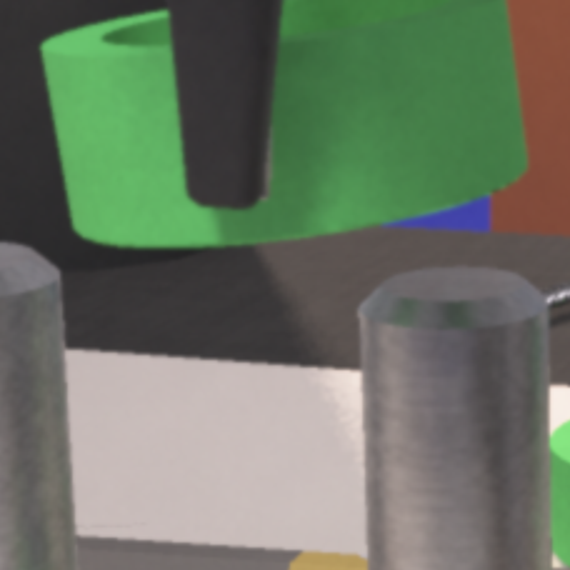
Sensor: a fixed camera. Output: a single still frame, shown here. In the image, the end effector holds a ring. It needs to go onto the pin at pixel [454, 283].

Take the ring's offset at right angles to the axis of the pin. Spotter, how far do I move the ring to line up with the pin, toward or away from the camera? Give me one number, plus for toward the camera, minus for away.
-16.1 mm
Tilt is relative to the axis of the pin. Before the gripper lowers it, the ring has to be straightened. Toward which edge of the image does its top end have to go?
Right
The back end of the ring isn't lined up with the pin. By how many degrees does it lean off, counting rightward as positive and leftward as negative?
-6°
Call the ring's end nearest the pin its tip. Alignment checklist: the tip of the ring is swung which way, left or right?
right
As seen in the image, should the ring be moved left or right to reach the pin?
Right
